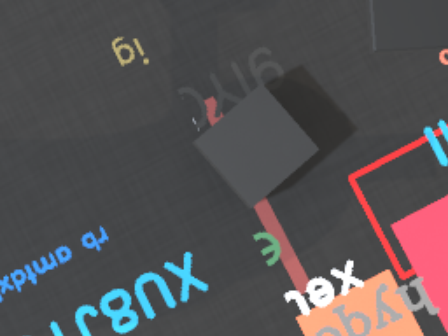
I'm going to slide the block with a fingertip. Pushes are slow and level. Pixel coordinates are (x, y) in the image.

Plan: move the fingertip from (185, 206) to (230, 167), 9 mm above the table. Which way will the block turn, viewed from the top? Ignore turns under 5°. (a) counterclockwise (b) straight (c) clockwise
b
